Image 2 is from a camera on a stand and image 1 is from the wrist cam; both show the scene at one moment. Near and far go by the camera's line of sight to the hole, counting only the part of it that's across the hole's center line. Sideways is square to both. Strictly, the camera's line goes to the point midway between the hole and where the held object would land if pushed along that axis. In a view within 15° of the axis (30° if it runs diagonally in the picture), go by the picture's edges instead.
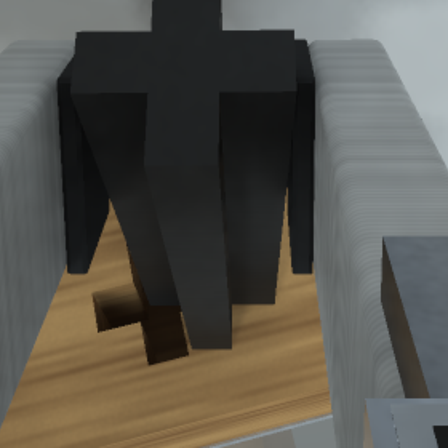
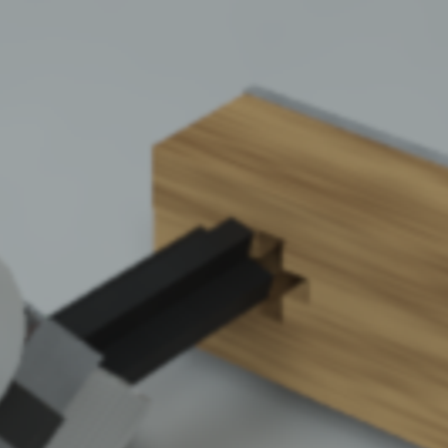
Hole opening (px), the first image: (156,297)
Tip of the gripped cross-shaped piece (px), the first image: (212,285)
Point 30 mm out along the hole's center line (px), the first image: (139,248)
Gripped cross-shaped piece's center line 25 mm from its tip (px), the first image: (207,245)
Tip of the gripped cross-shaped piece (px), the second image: (234,261)
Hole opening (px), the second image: (270,277)
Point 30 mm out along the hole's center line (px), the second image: (189,330)
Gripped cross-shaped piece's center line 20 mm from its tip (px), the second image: (180,294)
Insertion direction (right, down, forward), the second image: [0.59, -0.38, 0.71]
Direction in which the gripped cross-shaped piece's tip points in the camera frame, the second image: [0.59, -0.37, 0.71]
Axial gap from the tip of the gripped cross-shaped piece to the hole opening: 0 mm
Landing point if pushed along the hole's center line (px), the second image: (234,260)
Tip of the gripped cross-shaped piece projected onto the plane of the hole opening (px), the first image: (212,285)
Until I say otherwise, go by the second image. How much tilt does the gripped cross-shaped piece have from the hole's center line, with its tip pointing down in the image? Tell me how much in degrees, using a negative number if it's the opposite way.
+1
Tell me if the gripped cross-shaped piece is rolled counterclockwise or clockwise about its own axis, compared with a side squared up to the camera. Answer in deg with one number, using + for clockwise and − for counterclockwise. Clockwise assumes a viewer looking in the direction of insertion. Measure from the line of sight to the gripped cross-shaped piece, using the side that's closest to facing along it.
-33
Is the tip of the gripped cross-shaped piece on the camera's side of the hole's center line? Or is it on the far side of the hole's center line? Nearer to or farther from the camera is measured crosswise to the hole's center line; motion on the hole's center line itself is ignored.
Far side
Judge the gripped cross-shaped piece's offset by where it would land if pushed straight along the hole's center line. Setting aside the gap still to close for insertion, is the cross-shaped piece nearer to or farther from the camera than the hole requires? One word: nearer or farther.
farther
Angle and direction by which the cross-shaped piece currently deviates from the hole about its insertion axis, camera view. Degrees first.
13° clockwise
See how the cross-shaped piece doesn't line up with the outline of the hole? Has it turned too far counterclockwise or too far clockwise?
clockwise
